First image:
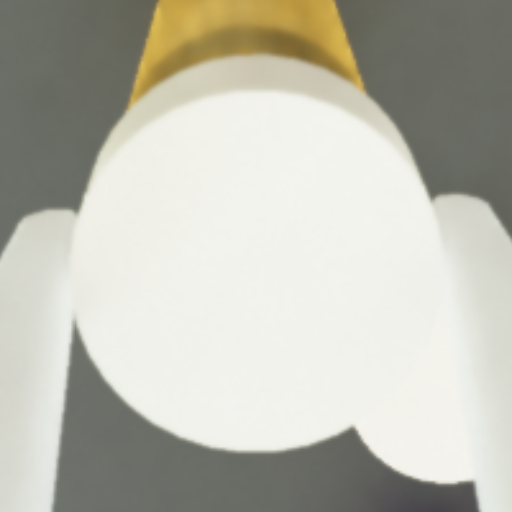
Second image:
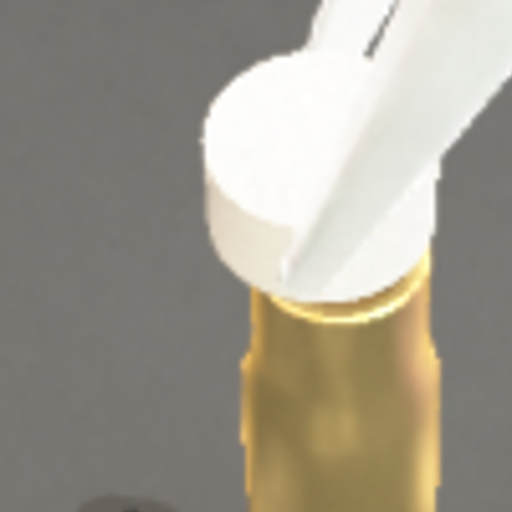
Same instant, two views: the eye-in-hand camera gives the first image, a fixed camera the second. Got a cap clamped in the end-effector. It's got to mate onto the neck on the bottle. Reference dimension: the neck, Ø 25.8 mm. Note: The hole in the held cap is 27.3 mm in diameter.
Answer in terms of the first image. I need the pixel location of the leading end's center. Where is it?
(255, 220)
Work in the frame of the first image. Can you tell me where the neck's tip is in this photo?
(251, 225)
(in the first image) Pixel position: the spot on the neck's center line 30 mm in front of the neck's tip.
(254, 330)
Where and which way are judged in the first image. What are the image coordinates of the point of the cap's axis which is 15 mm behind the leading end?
(257, 269)
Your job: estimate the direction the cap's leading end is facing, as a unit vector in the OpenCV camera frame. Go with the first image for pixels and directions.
[-0.03, -0.16, 0.99]
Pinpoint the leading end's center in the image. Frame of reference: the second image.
(321, 214)
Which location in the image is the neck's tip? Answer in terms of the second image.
(339, 248)
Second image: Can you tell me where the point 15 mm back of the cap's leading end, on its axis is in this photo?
(320, 144)
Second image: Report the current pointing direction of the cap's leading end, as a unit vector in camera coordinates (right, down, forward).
[0.04, 0.59, 0.81]
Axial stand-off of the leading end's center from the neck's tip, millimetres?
7 mm
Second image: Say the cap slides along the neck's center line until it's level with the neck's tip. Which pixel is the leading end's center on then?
(322, 245)
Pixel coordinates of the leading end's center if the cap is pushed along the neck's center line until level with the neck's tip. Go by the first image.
(254, 200)
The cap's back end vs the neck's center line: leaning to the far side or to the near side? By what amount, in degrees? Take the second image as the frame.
0°
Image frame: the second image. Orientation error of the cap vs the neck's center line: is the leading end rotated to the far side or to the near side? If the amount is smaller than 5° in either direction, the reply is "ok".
ok
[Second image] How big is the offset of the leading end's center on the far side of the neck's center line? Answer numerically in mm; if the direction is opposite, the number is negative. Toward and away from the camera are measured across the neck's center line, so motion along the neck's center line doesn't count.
1
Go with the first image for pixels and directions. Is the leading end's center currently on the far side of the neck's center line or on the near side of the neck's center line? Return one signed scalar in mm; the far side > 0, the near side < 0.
-3
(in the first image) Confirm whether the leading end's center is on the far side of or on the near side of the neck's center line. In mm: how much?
Near side, 3 mm
